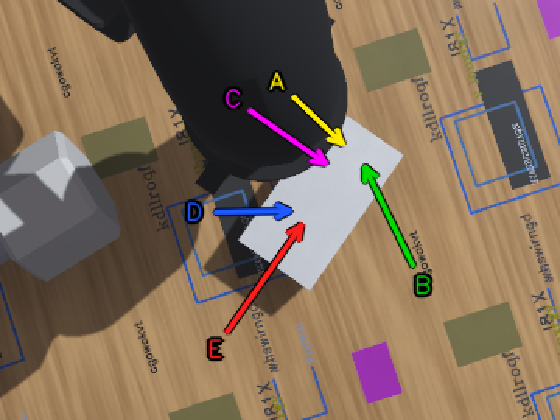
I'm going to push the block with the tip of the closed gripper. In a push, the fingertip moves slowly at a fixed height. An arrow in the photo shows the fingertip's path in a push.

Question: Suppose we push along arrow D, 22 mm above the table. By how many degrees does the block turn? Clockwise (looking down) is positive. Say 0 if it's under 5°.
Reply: -22
